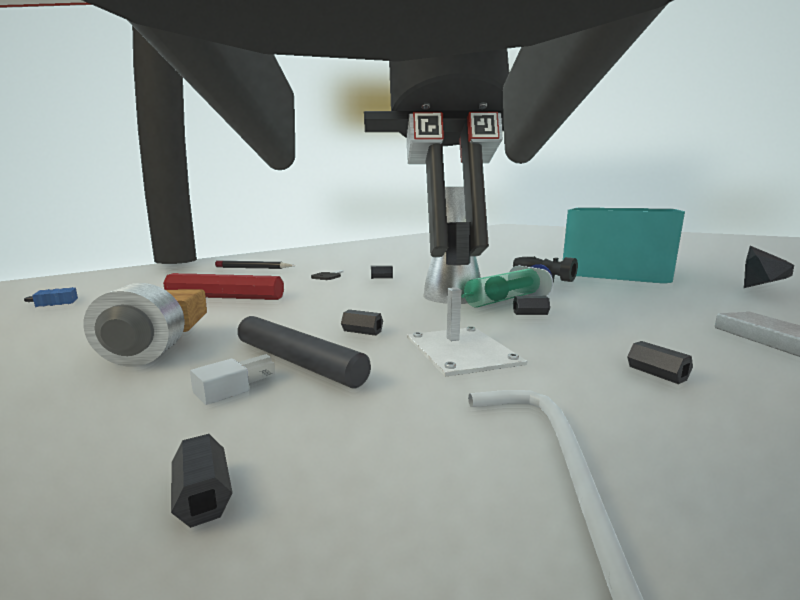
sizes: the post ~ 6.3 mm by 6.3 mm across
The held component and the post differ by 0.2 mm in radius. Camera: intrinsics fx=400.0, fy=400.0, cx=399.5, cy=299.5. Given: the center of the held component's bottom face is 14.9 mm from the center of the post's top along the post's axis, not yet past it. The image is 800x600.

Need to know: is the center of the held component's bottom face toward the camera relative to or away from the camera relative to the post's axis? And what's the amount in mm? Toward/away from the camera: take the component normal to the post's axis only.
Unclear from this view: probably between 6 mm toward and 6 mm away. I'd look again from closer, or from another side.
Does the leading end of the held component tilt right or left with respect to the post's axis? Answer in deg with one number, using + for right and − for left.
2
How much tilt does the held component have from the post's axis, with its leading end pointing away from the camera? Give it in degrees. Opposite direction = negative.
-3
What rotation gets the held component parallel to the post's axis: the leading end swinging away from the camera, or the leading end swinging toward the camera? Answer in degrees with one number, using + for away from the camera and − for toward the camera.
3
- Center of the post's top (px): [454, 288]
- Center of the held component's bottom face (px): [458, 264]
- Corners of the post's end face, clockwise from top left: [448, 287], [456, 287], [460, 289], [452, 289]
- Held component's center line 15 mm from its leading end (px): [458, 238]
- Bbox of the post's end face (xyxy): [448, 287, 460, 289]
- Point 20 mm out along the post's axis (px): [455, 255]
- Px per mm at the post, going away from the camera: 0.4
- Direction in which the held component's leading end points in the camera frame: [0.02, 0.98, 0.19]
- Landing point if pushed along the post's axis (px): [457, 288]
